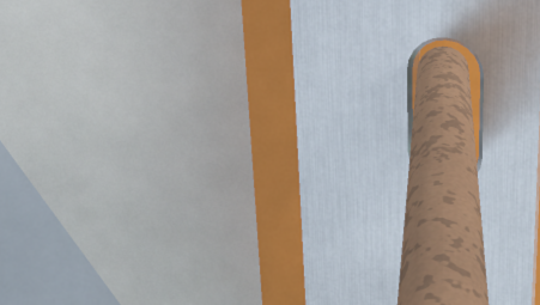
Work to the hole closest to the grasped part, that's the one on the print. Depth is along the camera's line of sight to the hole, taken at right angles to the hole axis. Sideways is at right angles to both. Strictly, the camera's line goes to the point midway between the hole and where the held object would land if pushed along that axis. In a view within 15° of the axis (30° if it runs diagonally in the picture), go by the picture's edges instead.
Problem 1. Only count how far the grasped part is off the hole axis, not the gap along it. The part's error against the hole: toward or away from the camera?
Toward
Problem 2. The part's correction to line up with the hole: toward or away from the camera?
Away
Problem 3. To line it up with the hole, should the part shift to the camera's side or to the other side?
the other side
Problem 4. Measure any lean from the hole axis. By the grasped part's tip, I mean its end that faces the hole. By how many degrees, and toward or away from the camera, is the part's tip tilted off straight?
9 degrees, away from the camera.
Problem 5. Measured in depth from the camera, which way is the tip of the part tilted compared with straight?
Away from the camera
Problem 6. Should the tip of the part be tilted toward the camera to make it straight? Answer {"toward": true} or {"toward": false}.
{"toward": true}
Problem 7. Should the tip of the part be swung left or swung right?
It should be swung right.
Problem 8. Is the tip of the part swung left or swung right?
It's swung left.
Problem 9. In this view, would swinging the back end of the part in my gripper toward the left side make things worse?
No
